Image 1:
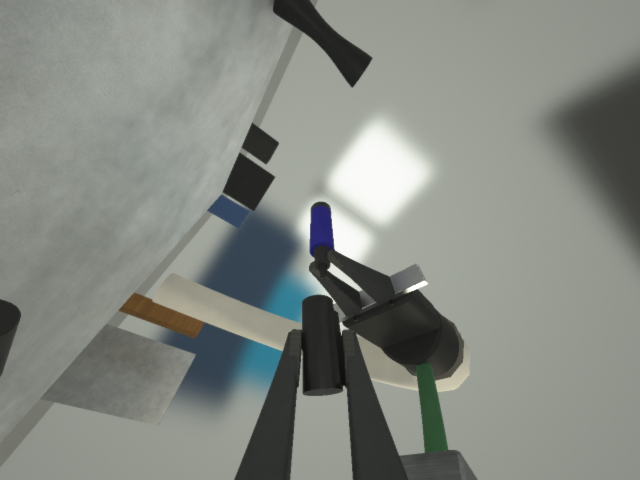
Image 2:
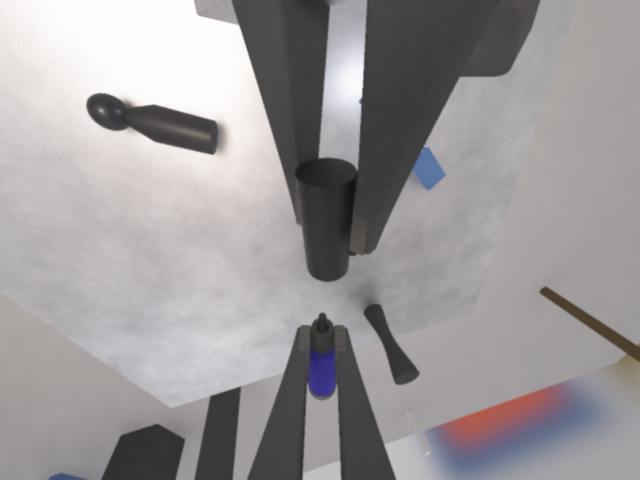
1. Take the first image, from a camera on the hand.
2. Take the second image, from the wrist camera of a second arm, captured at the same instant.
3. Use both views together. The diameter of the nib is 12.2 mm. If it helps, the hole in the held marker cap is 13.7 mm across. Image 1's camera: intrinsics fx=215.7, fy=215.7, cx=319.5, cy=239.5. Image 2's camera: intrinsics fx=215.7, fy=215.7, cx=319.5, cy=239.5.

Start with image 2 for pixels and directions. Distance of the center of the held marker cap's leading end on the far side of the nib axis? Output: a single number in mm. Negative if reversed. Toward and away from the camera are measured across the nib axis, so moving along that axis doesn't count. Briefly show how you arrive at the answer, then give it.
Image 2: leading end at [327, 264], nib at [322, 316]
Image 1: leading end at [317, 302], nib at [322, 276]
Let g be the gap along the axis, d the offset away from image 2's camera, and s the offset to the right in image 2
s ≈ 1.9 mm
In image 2 it looks 19.9 mm out along the axis: 0.54 g + 0.84 d - 0.01 s = 19.9
In image 1 it looks 13.9 mm out along the axis: 0.77 g - 0.5 d - 0.4 s = 13.9
Solving: g = 24.3 mm, d = 8.1 mm
Answer: 8.1
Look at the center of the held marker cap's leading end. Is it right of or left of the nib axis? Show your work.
Leading end at [327, 264], nib at [322, 316]
Gap along the axis ≈ 24.4 mm
Pushed straight on, it lands at [326, 301]
Its miss has a component of 4.1 px right
Scale that way ≈ 2.15 px/mm
Offset = 4.1 / 2.15 = 1.9 mm
Answer: right
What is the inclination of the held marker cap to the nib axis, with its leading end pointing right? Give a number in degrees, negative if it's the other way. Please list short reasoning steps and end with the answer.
Leading end at [327, 264]
30 mm back along its center line: [326, 204]
If it were straight, that would be at [329, 198]
The difference has a component of 2.8 px left
At about 3.13 px/mm, that's 2.8 / 3.13 = 0.9 mm
Its back end leans asin(0.9 / 30) = 2° that way, so its leading end points right
Answer: 2
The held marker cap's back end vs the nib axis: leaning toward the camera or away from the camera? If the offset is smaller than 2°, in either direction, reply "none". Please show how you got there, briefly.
If it were straight, the held marker cap would be seen about 45° from end-on
It's seen about 39° from end-on
Its back end leans 45 - 39 = 6° toward the camera, so its leading end points away from the camera
Answer: toward
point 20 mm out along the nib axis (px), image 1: [323, 302]
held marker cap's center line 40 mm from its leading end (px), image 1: [322, 389]
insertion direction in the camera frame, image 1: [-0.02, -0.65, 0.76]
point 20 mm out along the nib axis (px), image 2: [322, 287]
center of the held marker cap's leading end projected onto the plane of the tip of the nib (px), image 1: [317, 269]
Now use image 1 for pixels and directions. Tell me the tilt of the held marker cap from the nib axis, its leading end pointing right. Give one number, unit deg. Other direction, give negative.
-3
